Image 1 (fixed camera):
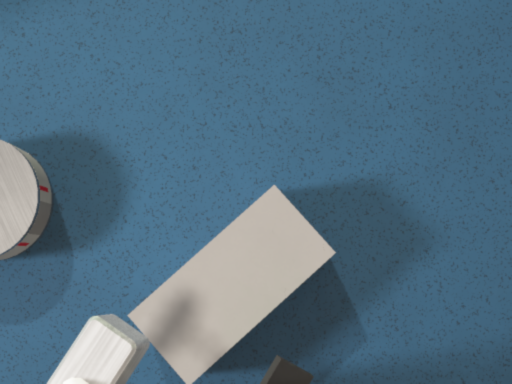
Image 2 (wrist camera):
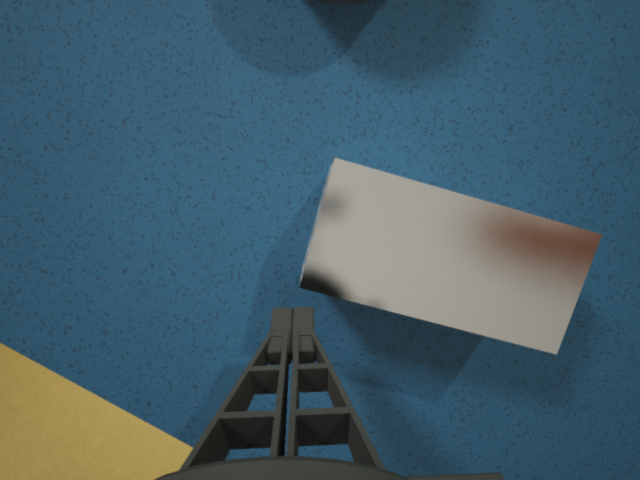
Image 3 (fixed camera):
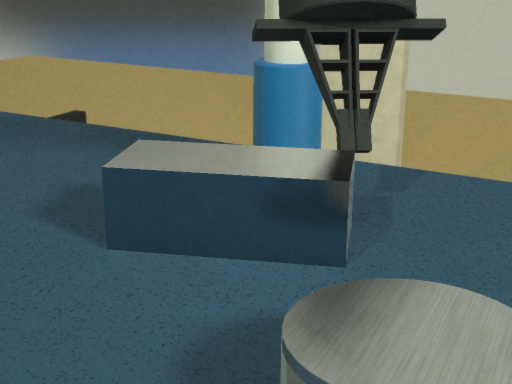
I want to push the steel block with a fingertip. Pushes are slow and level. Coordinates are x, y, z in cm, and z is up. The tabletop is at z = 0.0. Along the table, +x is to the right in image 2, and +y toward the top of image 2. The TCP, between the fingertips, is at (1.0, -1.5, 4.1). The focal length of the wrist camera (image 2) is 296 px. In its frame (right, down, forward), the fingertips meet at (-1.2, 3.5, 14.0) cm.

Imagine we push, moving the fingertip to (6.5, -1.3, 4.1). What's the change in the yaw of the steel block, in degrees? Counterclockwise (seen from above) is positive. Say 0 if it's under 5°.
0

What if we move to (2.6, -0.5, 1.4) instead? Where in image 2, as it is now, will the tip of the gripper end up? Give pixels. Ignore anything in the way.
(325, 277)

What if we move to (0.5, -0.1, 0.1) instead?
(289, 267)

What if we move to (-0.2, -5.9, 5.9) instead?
(263, 426)
